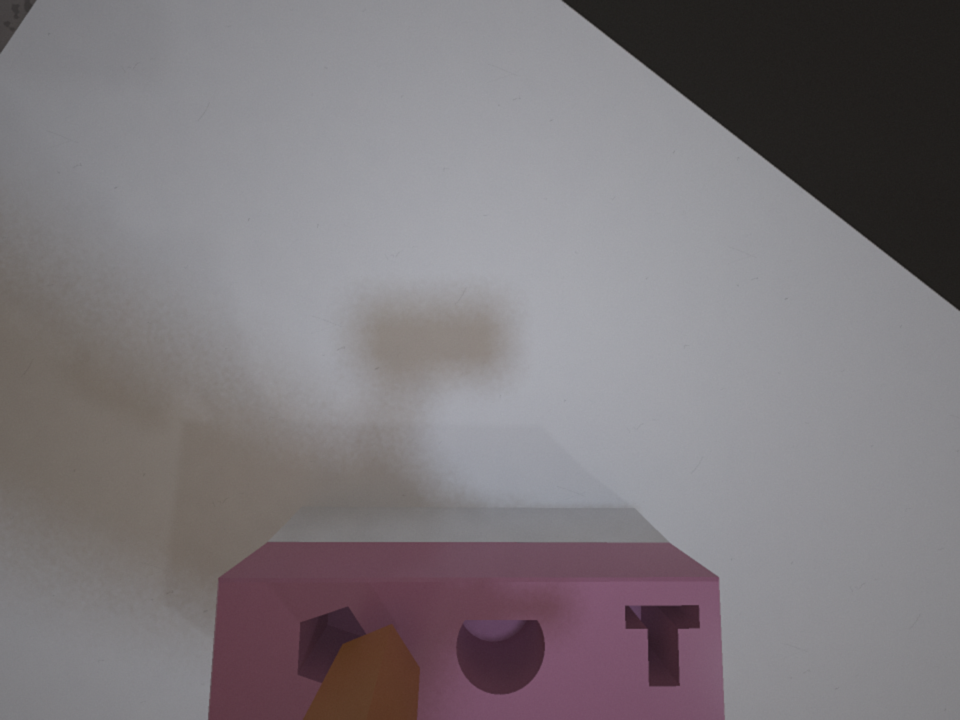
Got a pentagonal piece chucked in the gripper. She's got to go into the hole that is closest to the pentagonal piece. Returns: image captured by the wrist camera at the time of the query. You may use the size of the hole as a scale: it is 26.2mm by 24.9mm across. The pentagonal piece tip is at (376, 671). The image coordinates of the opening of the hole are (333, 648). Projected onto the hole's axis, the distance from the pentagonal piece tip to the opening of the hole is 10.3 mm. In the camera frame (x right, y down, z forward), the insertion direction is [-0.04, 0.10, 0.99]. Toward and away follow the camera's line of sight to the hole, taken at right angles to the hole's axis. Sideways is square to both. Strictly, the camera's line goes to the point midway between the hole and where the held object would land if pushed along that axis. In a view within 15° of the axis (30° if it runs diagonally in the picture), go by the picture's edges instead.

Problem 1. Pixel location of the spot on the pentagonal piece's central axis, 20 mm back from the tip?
(366, 706)
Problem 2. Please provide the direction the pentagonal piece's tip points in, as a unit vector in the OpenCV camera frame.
[-0.11, 0.27, 0.96]
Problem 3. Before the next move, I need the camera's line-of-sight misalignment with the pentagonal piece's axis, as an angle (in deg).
22°
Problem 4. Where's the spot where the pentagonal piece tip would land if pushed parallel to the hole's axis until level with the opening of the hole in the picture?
(383, 650)
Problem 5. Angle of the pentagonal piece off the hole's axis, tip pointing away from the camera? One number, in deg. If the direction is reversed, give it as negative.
+11
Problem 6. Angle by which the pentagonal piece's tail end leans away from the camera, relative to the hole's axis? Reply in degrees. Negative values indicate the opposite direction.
-11
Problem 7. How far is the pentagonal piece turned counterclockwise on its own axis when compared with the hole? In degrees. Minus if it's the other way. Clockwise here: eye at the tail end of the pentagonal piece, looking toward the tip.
+1
